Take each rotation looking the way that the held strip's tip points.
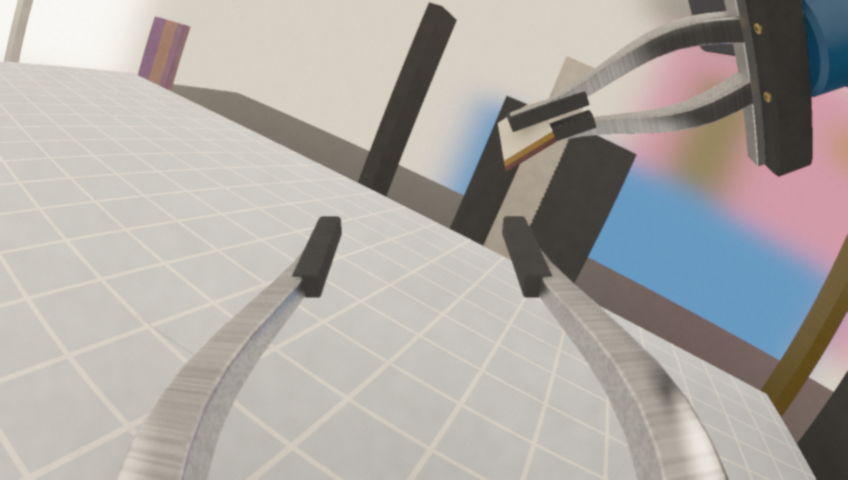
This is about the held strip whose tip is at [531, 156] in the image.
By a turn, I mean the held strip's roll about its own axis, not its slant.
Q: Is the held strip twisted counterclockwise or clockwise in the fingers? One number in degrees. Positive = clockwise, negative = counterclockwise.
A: 12.8

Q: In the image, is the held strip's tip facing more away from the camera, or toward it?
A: toward
